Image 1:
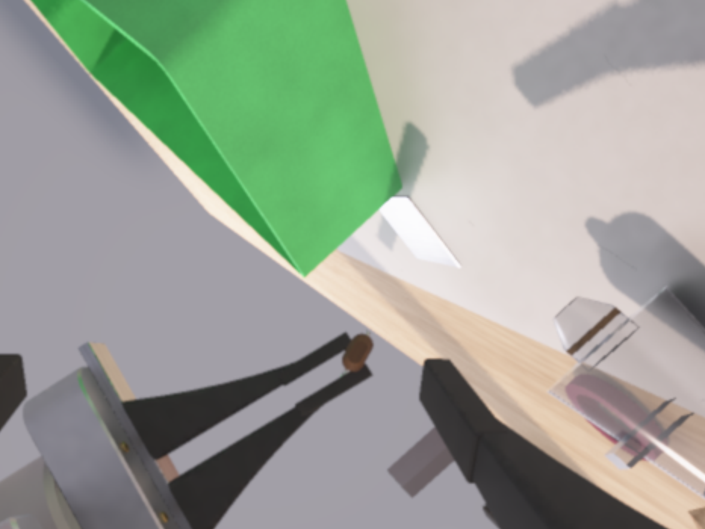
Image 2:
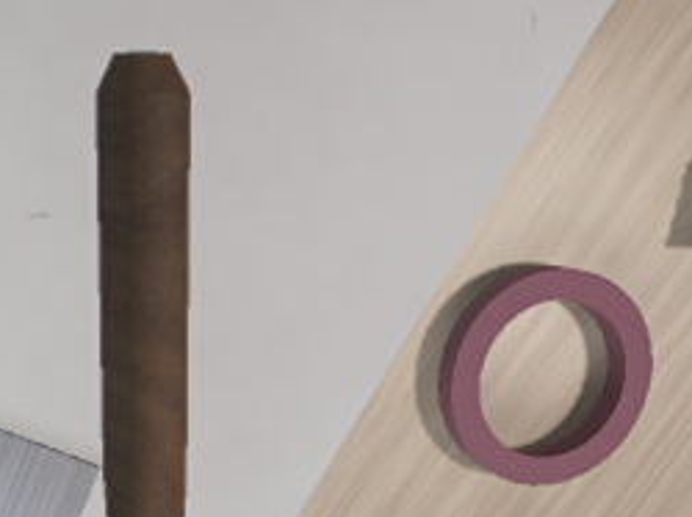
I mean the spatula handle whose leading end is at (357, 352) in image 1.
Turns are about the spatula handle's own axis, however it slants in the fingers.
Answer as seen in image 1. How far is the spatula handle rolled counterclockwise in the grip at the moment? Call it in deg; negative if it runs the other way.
29.3

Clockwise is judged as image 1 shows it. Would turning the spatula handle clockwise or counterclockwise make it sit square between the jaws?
clockwise
